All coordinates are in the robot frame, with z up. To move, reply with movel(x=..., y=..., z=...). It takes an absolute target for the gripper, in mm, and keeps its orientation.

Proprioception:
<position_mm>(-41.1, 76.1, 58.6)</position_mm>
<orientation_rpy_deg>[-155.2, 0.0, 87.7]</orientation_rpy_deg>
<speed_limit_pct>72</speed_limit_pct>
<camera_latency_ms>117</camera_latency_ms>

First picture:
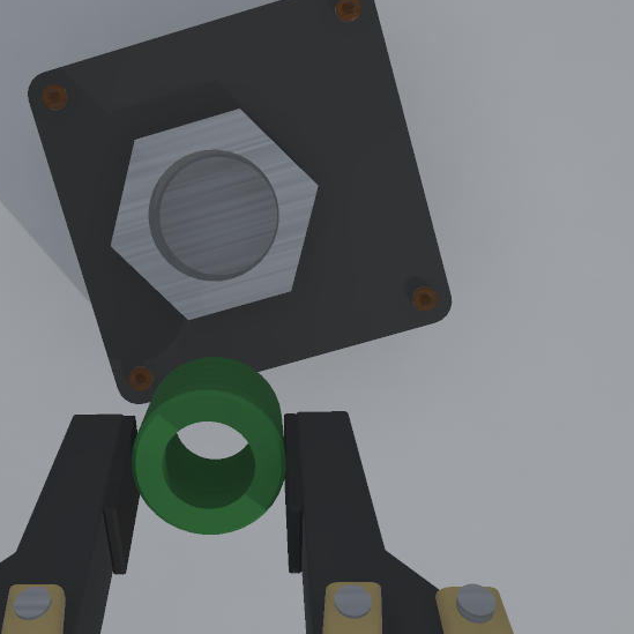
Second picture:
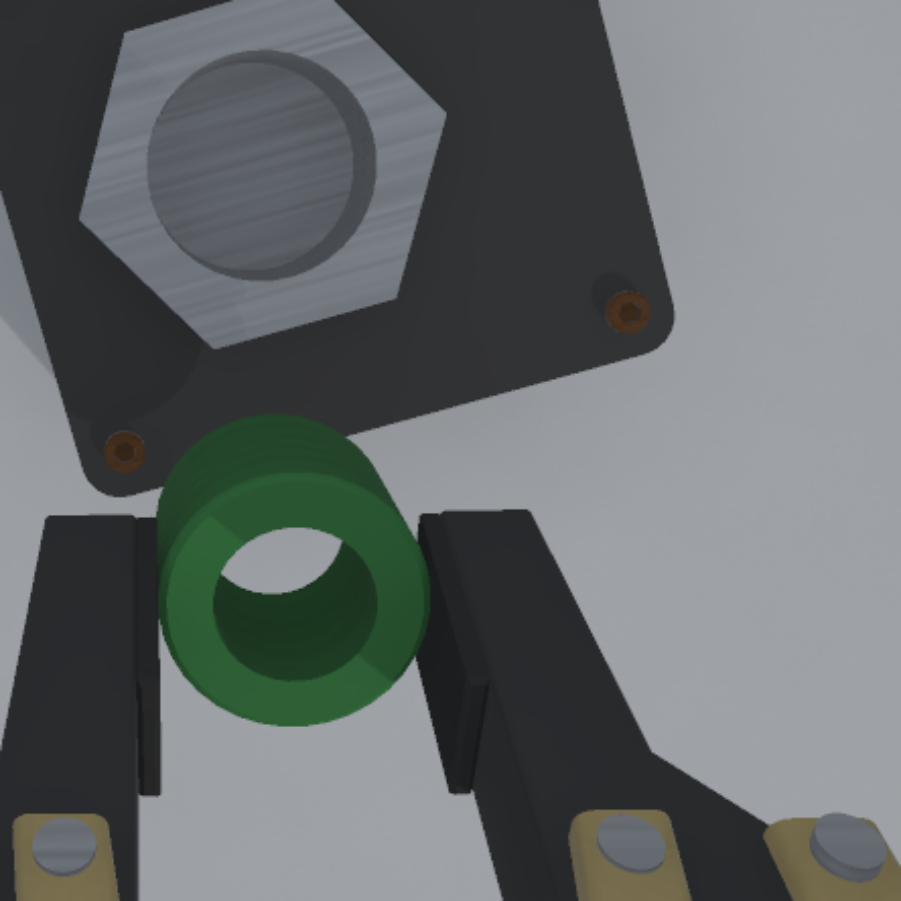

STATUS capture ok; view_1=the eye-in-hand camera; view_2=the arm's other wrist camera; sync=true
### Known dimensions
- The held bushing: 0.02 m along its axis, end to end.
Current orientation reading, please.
[-155.2, 0.0, 87.7]
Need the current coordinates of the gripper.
(-41.1, 76.1, 58.6)
